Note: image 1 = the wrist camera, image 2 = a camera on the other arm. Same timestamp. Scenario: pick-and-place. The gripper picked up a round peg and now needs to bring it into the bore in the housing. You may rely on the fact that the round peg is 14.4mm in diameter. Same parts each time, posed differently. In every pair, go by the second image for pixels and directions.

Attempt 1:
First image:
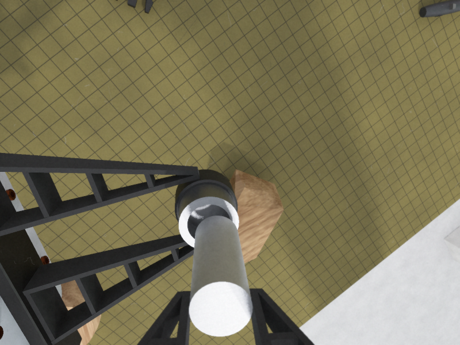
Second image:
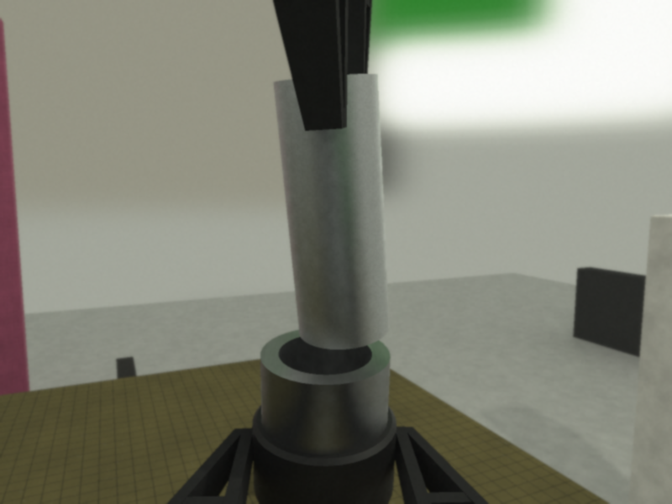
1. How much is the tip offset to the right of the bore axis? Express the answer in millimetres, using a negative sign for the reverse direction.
2.9

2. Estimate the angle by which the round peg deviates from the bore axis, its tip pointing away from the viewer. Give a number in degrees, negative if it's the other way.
3
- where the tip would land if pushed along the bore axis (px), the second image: [343, 347]

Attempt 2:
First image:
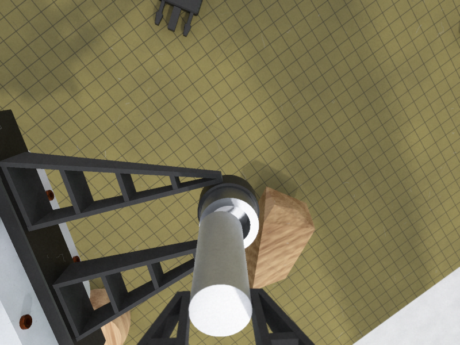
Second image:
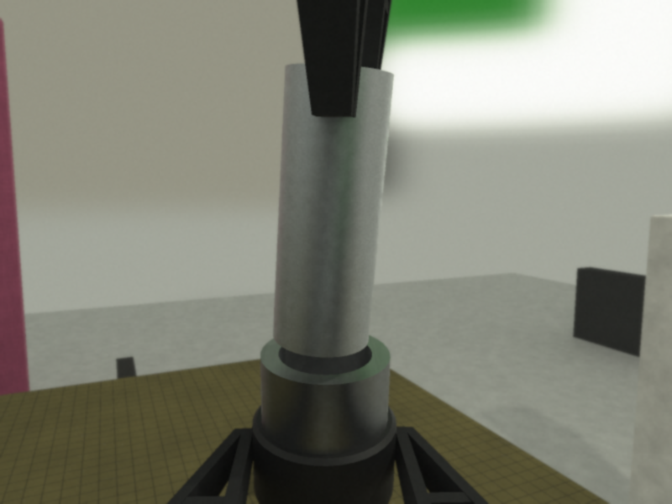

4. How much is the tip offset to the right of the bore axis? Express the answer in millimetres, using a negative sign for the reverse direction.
-0.7

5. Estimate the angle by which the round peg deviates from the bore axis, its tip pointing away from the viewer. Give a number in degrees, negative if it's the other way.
1
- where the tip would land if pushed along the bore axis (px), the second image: [320, 360]

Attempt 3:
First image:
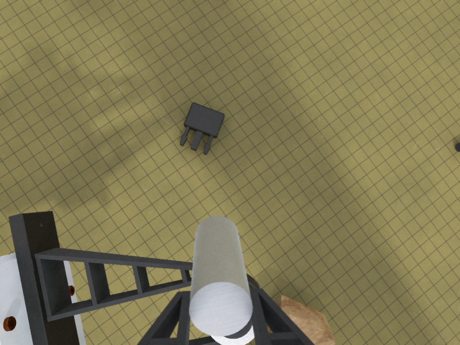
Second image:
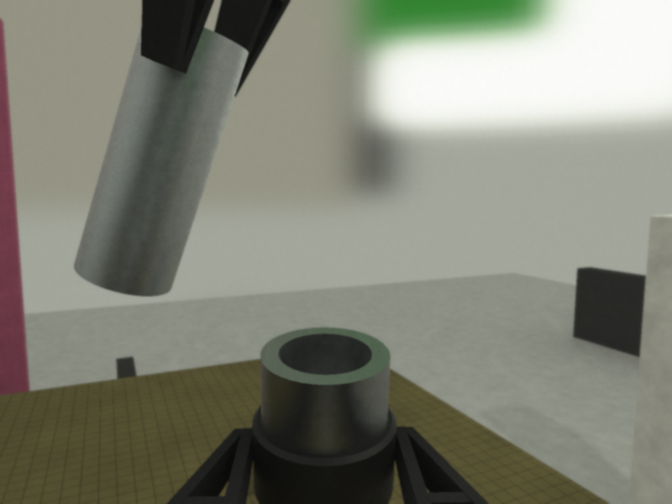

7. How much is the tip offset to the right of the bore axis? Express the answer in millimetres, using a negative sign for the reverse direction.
-30.1
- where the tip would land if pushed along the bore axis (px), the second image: [131, 346]

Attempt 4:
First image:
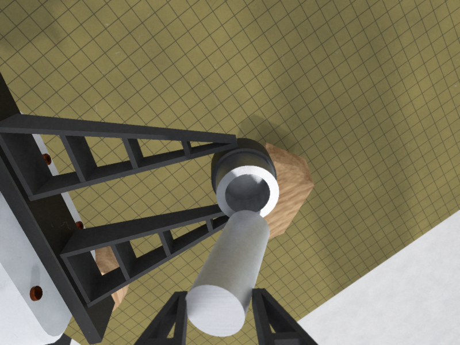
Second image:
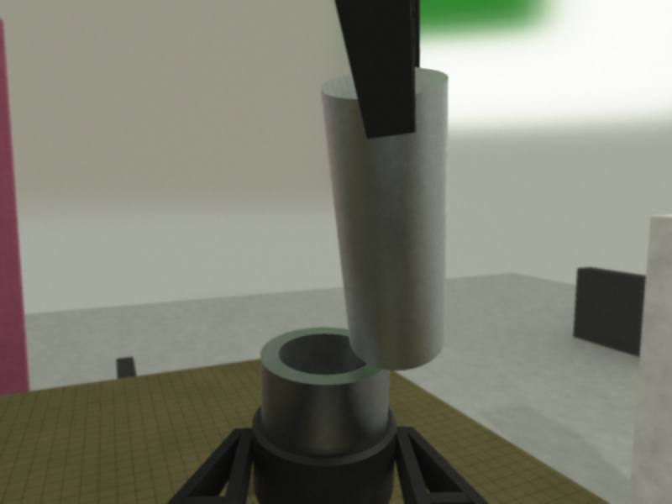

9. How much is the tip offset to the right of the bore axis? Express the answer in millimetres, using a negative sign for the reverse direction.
10.9

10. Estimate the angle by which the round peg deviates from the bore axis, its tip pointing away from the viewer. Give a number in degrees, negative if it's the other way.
18
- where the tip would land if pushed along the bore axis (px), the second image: [395, 359]

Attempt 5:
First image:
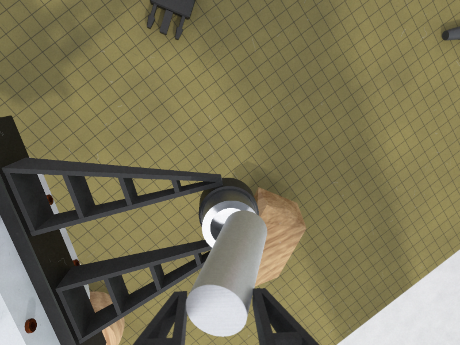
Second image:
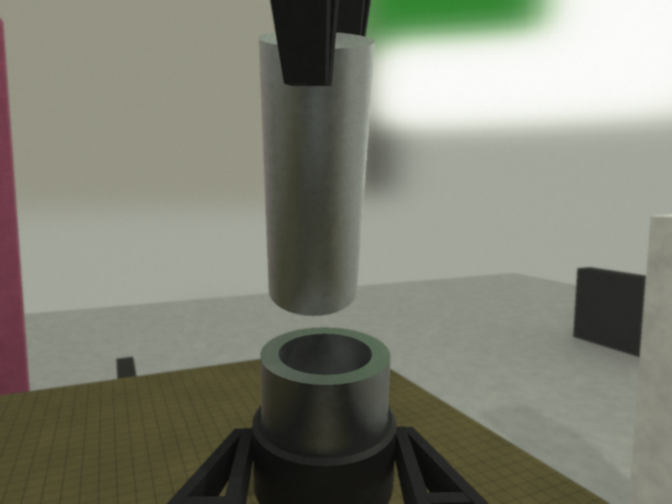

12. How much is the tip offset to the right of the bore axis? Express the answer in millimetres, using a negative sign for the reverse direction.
-2.1

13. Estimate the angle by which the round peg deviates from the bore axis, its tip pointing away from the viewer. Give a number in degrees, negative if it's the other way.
17
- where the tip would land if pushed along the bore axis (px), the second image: [312, 339]

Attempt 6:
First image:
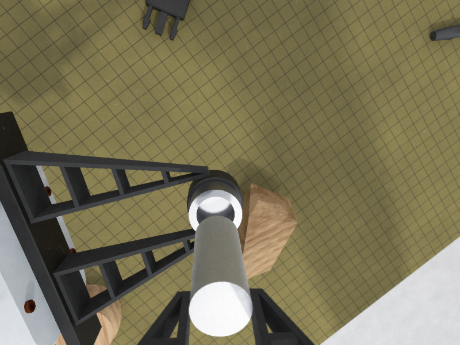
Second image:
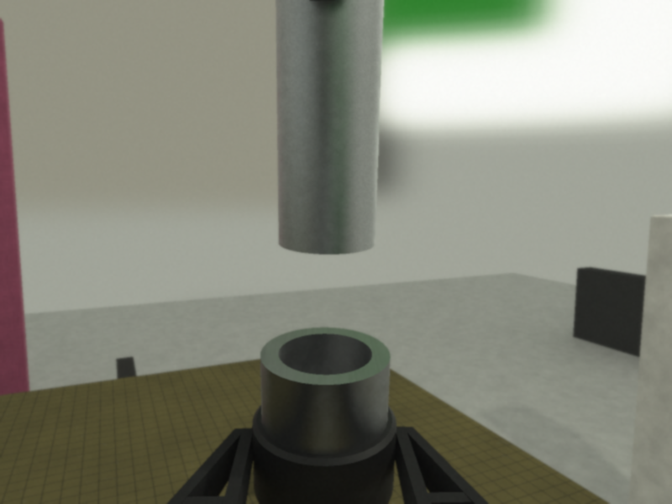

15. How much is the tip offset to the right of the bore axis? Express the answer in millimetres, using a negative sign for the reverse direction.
0.0

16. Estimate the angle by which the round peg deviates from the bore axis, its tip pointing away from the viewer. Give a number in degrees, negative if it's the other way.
0
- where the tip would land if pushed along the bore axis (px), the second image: [325, 352]
